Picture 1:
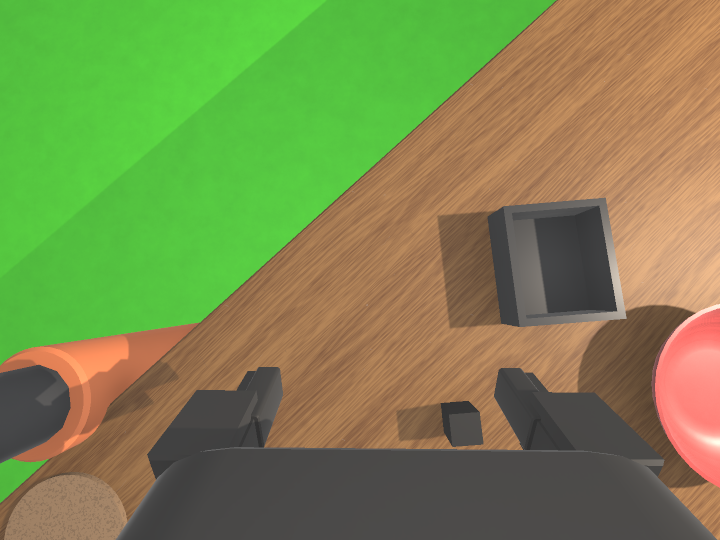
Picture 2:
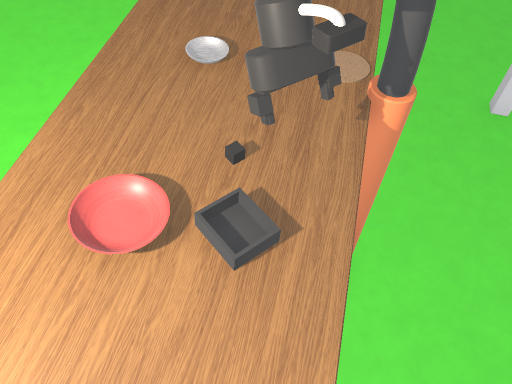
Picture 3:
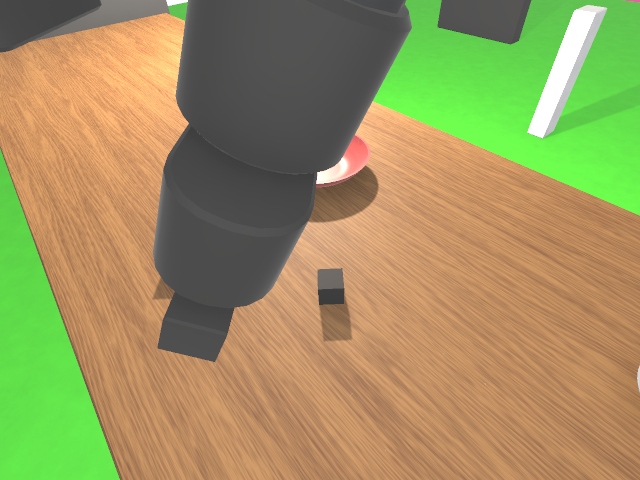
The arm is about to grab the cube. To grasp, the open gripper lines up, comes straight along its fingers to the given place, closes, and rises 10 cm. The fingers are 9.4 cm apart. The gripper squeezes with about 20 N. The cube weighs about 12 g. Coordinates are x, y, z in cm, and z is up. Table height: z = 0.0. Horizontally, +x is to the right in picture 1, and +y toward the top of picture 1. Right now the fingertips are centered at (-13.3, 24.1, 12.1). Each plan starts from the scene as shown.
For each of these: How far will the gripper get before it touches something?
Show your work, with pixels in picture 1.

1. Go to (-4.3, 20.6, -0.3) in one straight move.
Path of the gripper's tip: (388, 382) to (481, 382)
Height above the table: 12.1 cm to -0.3 cm
After 15.0 cm, a finger hits the table at (420, 389).
Answer: About 15.0 cm

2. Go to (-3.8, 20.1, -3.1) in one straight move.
Path of the gripper's tip: (388, 382) to (475, 378)
Height above the table: 12.1 cm to -3.1 cm
After 14.3 cm, a finger hits the table at (406, 386).
Answer: About 14.3 cm

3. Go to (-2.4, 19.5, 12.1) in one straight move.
Path of the gripper's tip: (388, 382) to (650, 496)
Height above the table: 12.1 cm to 12.1 cm
Nothing is in the way.
Answer: All the way

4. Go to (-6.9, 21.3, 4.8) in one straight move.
Path of the gripper's tip: (388, 382) to (472, 392)
Height above the table: 12.1 cm to 4.8 cm
Nothing is in the way.
Answer: All the way

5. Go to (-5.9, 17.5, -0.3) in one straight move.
Path of the gripper's tip: (388, 382) to (464, 419)
Height above the table: 12.1 cm to -0.3 cm
After 15.2 cm, a finger hits the table at (403, 425).
Answer: About 15.2 cm
